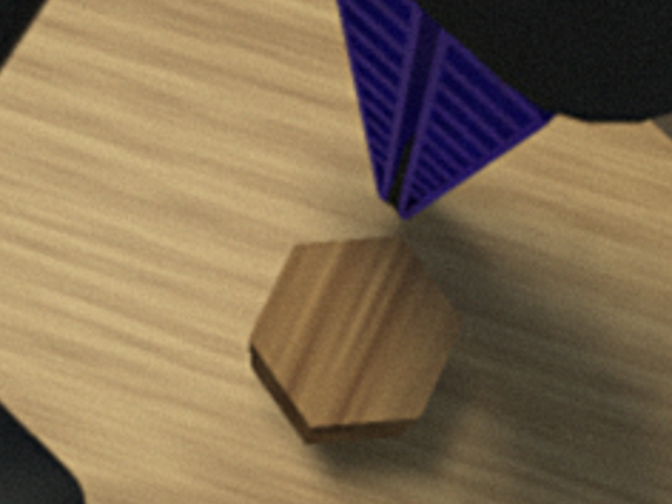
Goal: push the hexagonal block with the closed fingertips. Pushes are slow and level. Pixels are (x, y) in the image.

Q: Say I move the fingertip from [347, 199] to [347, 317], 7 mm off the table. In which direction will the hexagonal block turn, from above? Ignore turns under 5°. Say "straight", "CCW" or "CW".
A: straight

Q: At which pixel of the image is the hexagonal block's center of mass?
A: [349, 346]

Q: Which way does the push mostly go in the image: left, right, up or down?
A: down
